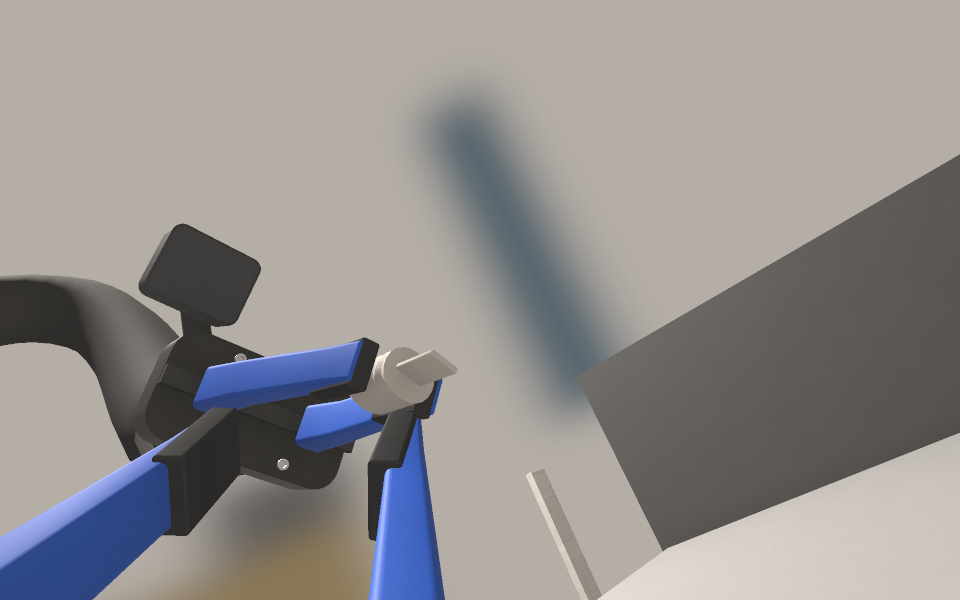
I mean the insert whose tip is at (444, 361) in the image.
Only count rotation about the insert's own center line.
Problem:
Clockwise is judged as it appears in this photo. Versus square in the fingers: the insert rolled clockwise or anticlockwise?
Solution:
Clockwise

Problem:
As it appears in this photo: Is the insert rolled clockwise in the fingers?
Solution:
Yes
